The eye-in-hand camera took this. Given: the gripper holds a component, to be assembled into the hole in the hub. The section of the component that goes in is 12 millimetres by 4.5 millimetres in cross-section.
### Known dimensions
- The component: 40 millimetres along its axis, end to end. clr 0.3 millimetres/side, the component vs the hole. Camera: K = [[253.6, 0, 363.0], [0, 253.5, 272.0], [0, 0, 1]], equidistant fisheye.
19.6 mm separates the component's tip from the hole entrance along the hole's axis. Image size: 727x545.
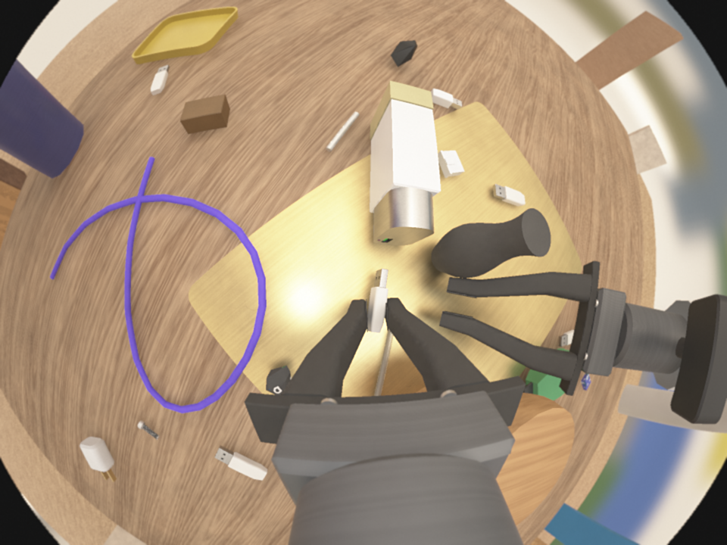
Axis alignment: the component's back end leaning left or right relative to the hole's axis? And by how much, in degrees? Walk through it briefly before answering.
Leading end at (382, 270)
30 mm back along its center line: (375, 315)
If it were straight, that would be at (380, 316)
The difference has a component of 5.1 px left
At about 1.55 px/mm, that's 5.1 / 1.55 = 3.3 mm
Its back end leans asin(3.3 / 30) = 6° that way, so its leading end points right
Answer: Left, 6°
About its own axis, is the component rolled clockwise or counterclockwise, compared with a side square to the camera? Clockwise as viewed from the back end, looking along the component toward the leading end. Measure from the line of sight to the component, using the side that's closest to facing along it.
Clockwise
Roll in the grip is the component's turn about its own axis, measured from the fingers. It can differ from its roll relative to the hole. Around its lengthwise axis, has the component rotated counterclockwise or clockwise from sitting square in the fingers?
Clockwise
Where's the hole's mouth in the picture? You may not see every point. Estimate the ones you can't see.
(386, 240)
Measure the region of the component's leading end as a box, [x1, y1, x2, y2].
[376, 268, 388, 271]
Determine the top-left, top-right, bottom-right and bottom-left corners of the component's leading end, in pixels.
(376, 270), (382, 268), (388, 269), (382, 271)
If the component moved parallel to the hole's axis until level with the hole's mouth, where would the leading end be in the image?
(382, 240)
